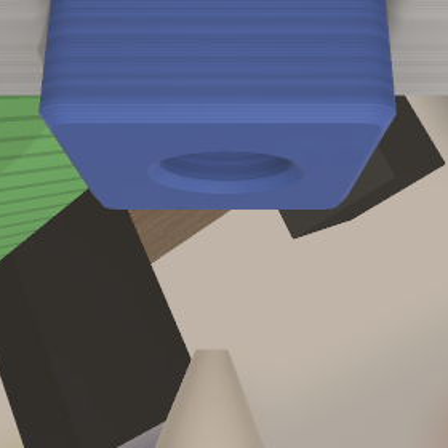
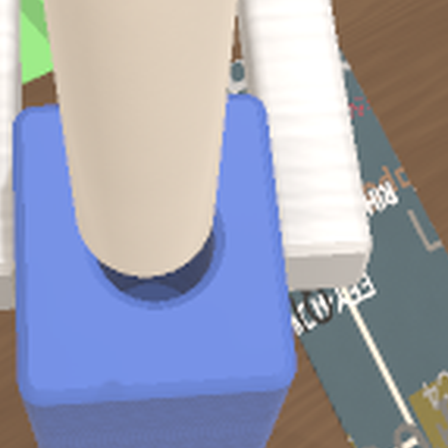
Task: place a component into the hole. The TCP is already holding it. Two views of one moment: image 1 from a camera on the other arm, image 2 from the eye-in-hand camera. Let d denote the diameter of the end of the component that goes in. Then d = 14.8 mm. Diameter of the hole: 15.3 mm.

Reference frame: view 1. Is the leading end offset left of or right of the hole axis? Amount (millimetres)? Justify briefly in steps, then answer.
Leading end at (211, 350), hole at (226, 174)
Gap along the axis ≈ 18.4 mm
Pushed straight in, it lands at (213, 187)
Its miss has a component of 12.9 px left
Scale that way ≈ 8.49 px/mm
Offset = 12.9 / 8.49 = 1.5 mm
=> left, 1.5 mm

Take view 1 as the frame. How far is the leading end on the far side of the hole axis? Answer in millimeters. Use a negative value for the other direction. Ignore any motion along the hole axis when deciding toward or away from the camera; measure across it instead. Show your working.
View 1: leading end at (211, 350), hole at (226, 174)
View 2: leading end at (145, 243), hole at (154, 237)
Let g be the gap along the axis, d the offset away from view 1's camera, and s the offset to the right in view 1
s ≈ -1.5 mm
In view 1 it looks 19.4 mm out along the axis: 0.96 g + 0.26 d = 19.4
In view 2 it looks -0.6 mm out along the axis: 0.29 g - 0.95 d + 0.08 s = -0.6
Solving: g = 18.5 mm, d = 6.2 mm
=> 6.2

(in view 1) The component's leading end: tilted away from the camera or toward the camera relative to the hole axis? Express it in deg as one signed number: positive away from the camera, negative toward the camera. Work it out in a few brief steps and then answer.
If it were straight, the component would be seen about 87° from end-on
It's seen about 87° from end-on
Its rear end leans 87 - 87 = 0°
=> 0

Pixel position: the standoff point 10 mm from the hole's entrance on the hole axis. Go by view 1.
(226, 264)

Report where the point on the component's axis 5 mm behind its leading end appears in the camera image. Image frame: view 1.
(211, 399)

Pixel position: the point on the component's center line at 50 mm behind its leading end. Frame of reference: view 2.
(141, 72)

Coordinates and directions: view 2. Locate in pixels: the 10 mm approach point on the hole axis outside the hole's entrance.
(155, 213)

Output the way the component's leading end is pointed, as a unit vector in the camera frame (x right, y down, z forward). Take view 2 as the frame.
[0.01, 0.52, 0.85]

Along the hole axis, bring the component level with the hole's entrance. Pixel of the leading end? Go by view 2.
(145, 286)

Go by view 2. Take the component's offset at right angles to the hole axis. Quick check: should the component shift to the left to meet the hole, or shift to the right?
It should shift to the right.

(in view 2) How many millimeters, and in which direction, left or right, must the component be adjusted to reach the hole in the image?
1.1 mm, right
